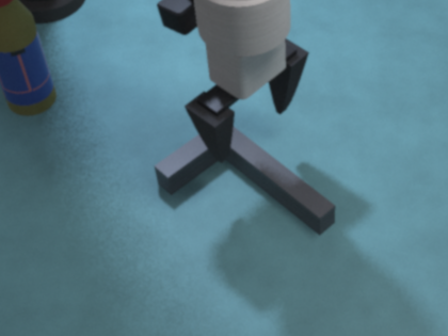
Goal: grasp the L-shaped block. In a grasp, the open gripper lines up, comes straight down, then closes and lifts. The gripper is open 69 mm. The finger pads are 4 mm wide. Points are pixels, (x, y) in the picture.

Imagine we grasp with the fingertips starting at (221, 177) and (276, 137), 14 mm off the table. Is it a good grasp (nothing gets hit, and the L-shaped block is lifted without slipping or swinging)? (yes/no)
yes
